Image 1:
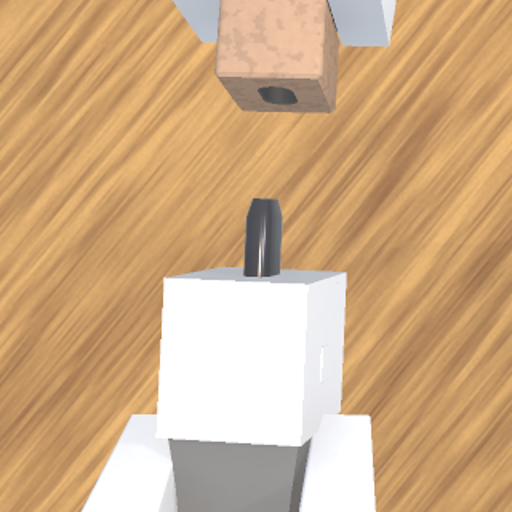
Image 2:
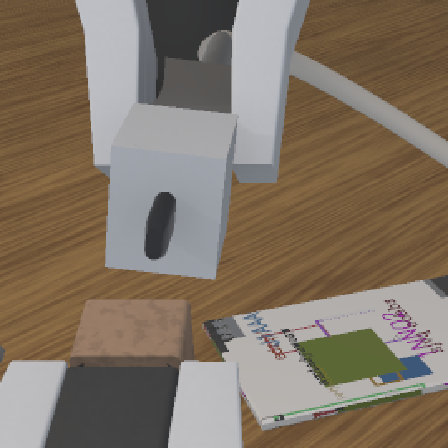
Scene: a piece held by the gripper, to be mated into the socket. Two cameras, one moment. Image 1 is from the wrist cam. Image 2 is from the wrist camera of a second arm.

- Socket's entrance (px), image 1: (278, 96)
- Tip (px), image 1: (265, 198)
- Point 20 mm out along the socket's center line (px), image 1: (266, 290)
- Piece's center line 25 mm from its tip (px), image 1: (253, 459)
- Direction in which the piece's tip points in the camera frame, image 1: [0.04, -1.00, 0.05]
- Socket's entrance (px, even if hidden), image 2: (143, 347)
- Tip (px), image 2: (153, 243)
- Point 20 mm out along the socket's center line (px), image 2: (167, 228)
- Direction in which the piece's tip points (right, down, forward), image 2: [-0.01, 0.36, -0.93]
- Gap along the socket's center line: 11.6 mm
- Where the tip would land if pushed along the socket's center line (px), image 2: (138, 315)
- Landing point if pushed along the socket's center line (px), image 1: (272, 83)

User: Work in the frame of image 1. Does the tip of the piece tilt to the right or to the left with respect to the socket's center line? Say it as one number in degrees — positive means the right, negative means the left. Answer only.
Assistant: -1

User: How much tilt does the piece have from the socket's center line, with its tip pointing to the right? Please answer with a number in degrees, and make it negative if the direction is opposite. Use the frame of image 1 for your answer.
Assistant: -1

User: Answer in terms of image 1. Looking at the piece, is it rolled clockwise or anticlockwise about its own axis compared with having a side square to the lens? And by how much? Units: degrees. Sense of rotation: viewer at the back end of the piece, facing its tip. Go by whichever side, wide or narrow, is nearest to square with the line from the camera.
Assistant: Anticlockwise, 17°

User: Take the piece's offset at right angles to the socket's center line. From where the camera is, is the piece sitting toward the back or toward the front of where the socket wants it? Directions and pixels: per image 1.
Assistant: front

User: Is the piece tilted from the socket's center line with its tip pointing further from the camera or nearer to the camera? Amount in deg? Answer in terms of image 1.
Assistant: Nearer, 11°

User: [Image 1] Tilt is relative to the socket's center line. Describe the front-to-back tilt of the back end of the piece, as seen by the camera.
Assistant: Leaning away from the camera

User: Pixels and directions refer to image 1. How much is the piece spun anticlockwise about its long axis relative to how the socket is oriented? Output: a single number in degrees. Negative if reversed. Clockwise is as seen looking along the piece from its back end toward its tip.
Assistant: 7
